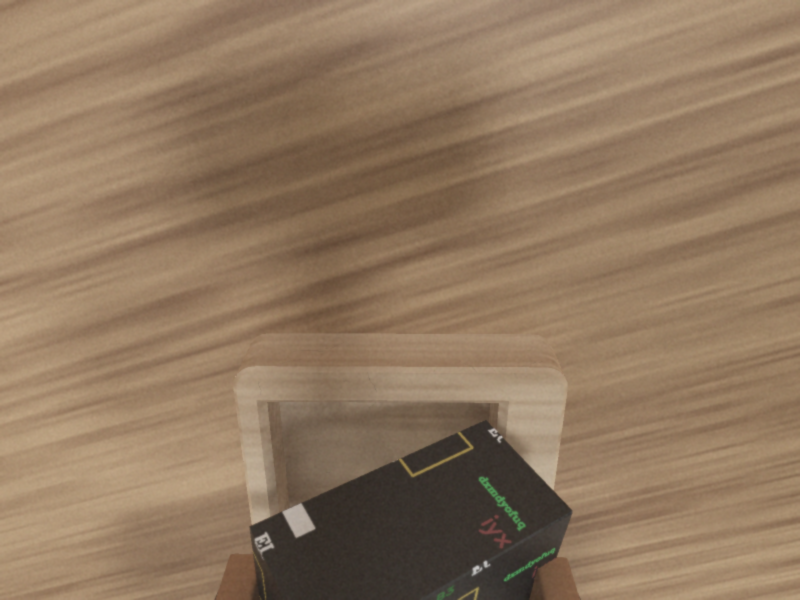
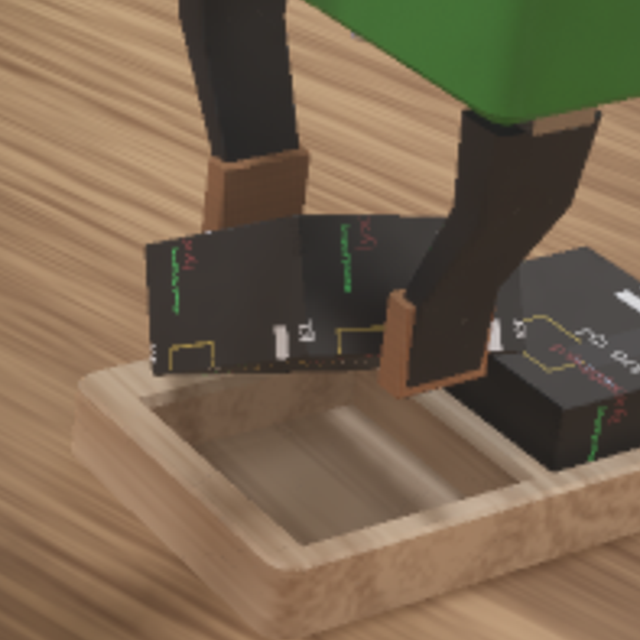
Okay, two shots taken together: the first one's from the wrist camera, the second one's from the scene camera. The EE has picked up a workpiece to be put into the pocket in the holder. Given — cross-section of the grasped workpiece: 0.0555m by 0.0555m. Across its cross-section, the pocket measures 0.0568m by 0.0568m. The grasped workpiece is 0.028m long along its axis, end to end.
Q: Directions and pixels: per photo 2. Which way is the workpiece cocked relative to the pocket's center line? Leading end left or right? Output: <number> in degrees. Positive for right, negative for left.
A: +12
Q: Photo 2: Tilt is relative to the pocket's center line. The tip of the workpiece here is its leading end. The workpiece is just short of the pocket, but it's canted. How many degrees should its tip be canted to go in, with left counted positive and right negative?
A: +12°
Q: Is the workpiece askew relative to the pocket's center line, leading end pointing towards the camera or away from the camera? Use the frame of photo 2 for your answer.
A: Towards
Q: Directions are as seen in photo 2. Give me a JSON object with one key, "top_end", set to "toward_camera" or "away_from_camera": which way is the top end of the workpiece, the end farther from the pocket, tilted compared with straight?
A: {"top_end": "away_from_camera"}
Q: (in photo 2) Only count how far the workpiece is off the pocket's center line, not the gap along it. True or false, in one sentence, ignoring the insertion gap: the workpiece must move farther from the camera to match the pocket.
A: True, it must move farther from the camera.
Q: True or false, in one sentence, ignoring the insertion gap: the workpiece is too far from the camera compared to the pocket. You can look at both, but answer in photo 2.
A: False, it is not too far from the camera.
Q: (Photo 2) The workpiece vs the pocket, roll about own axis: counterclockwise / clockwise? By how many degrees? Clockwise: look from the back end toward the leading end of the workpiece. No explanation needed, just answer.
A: 0 degrees
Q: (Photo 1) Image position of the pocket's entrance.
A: [383, 497]
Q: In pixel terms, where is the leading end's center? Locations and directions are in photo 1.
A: [374, 546]
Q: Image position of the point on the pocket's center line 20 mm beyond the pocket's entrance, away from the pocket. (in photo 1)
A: [381, 558]
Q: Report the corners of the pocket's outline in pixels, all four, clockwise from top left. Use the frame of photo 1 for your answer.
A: [265, 406], [500, 407], [485, 575], [283, 574]
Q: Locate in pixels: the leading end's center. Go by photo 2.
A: [336, 364]
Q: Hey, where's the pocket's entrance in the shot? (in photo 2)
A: [333, 437]
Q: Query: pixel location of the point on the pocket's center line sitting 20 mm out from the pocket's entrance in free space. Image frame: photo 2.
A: [345, 355]
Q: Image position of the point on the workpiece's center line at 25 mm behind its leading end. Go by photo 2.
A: [327, 244]
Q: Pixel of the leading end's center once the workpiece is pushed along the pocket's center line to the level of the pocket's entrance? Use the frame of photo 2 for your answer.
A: [325, 445]
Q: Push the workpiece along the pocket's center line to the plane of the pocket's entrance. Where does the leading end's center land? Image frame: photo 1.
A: [377, 486]
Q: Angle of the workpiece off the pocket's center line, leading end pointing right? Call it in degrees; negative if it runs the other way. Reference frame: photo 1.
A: -33
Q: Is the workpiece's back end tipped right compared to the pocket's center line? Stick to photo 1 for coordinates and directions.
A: Yes
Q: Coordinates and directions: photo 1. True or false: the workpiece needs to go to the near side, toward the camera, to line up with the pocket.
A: False
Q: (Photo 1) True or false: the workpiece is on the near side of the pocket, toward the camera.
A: True
